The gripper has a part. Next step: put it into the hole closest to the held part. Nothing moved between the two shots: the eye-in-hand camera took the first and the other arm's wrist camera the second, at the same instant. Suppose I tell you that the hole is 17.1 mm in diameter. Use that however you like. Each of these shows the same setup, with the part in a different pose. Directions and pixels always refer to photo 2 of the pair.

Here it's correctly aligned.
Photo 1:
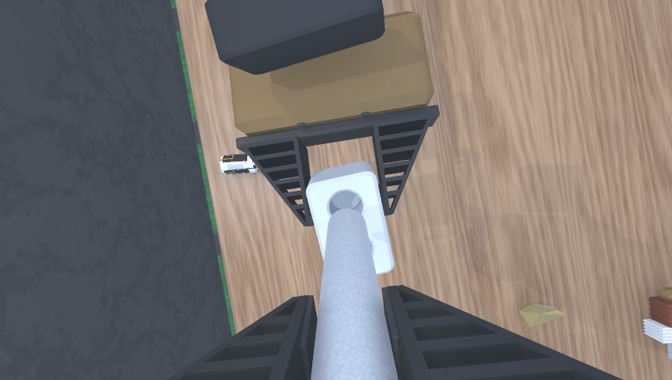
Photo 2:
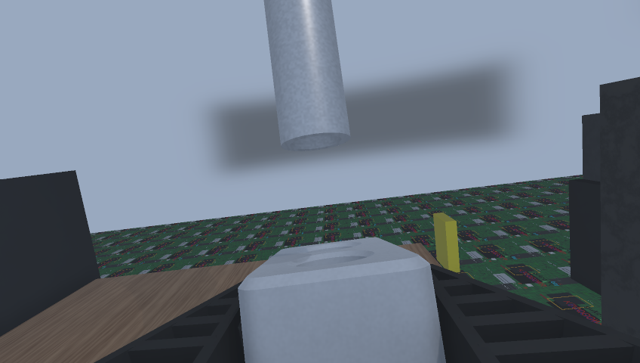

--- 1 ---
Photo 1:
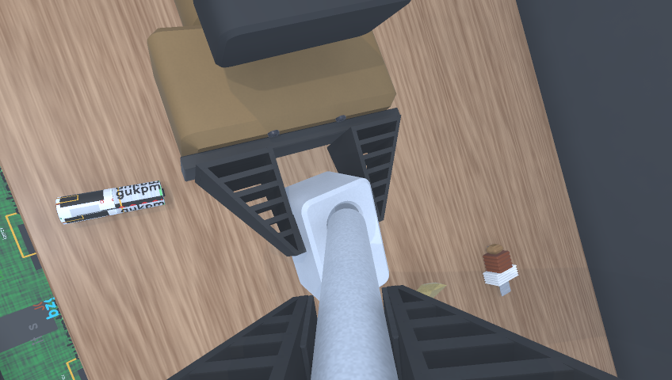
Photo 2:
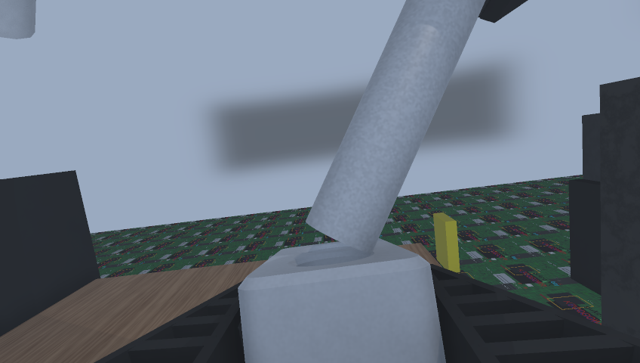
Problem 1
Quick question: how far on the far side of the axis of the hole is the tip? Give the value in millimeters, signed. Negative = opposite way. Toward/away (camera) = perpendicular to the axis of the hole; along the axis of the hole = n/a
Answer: -0.2
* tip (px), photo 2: (338,236)
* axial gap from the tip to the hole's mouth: 4.5 mm

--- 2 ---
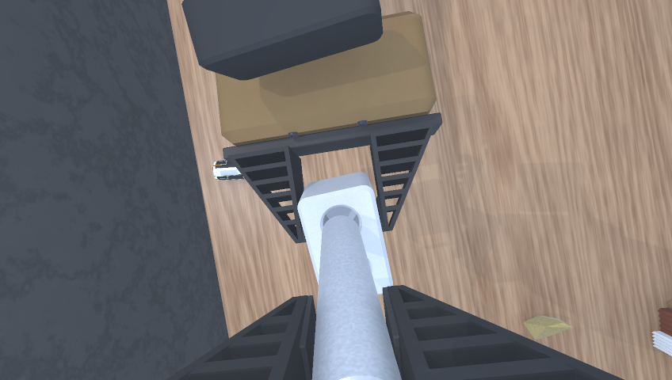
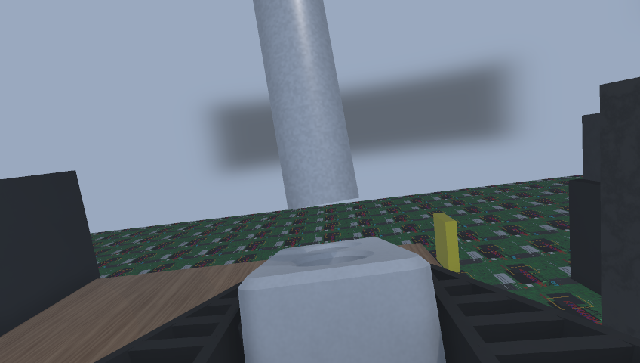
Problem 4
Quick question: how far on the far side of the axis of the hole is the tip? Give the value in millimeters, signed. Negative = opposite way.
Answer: -0.4
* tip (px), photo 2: (323,203)
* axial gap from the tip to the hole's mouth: 12.1 mm

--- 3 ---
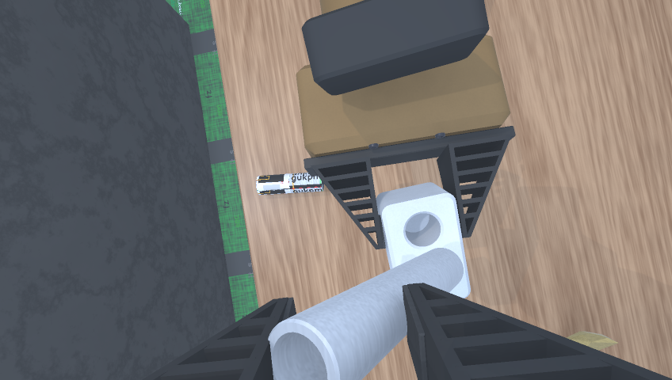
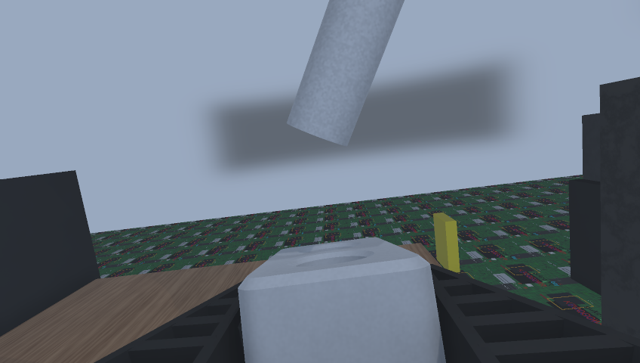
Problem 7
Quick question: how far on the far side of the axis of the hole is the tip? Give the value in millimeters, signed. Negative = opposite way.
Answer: +5.9
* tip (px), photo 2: (317,134)
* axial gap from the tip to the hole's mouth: 29.8 mm

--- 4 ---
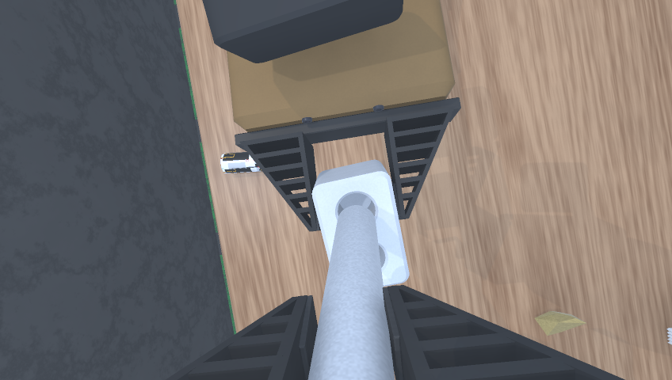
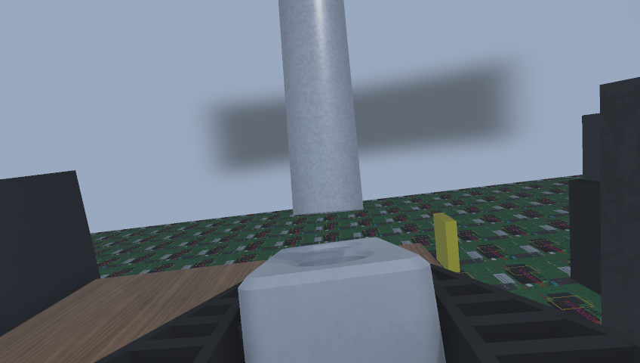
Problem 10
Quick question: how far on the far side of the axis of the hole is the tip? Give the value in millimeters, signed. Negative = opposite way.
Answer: +1.6
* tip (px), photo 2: (328,212)
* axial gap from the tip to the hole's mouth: 10.0 mm

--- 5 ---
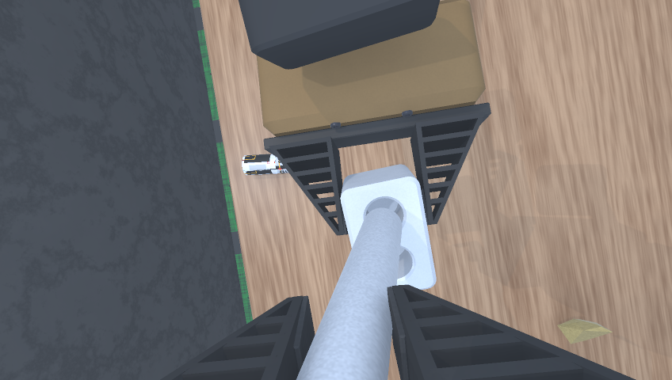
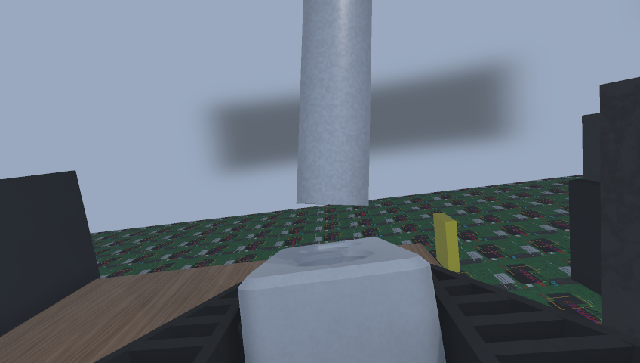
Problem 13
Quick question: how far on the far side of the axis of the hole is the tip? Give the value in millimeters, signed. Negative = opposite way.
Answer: -0.3
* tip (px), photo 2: (332,204)
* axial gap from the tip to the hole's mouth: 11.7 mm
